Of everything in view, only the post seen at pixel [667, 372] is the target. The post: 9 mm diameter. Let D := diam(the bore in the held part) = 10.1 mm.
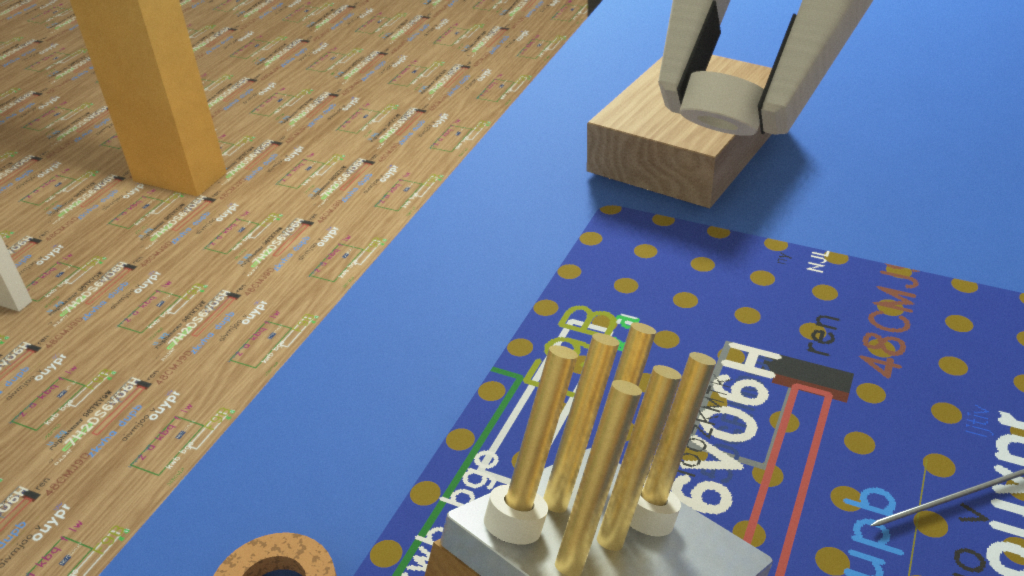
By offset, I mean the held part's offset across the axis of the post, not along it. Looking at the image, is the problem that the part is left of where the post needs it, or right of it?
It's left of it.
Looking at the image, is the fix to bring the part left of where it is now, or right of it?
The fix is to bring it right.
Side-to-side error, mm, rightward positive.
-8 mm
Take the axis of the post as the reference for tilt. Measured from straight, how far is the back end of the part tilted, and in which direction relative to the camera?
19°, away from the camera
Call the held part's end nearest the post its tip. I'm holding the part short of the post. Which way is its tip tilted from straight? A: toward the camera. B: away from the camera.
A
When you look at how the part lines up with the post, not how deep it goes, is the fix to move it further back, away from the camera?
Yes
